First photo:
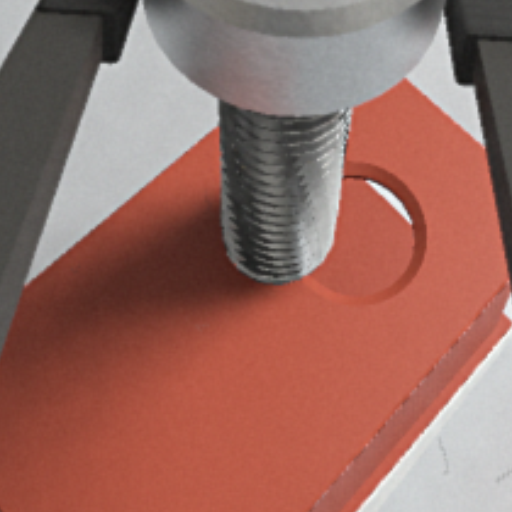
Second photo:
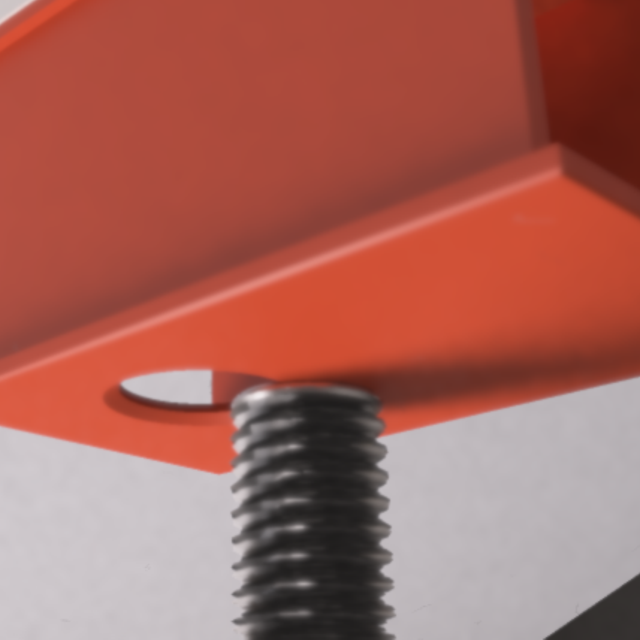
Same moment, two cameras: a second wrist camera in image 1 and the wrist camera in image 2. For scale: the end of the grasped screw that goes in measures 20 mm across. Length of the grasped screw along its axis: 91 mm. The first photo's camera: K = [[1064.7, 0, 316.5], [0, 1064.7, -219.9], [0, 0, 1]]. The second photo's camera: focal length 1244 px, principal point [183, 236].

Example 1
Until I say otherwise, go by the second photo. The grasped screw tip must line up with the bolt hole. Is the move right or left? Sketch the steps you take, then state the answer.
Leading end at [307, 400], bolt hole at [201, 400]
Gap along the axis ≈ 0.2 mm
Pushed straight in, it lands at [307, 398]
Its miss has a component of 105.9 px right
Scale that way ≈ 7.84 px/mm
Offset = 105.9 / 7.84 = 13.5 mm
Answer: left

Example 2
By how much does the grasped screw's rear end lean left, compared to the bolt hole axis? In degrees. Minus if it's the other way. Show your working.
Leading end at [307, 400]
20 mm back along its center line: [311, 560]
If it were straight, that would be at [312, 560]
The difference has a component of 1.1 px left
At about 8.3 px/mm, that's 1.1 / 8.3 = 0.1 mm
Its rear end leans asin(0.1 / 20) = 0° that way
Answer: 0
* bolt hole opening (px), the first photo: [355, 230]
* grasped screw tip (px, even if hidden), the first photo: [277, 228]
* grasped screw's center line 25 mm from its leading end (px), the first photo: [282, 160]
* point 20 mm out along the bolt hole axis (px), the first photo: [363, 176]
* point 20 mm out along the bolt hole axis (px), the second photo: [201, 559]
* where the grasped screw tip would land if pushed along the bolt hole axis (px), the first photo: [277, 229]
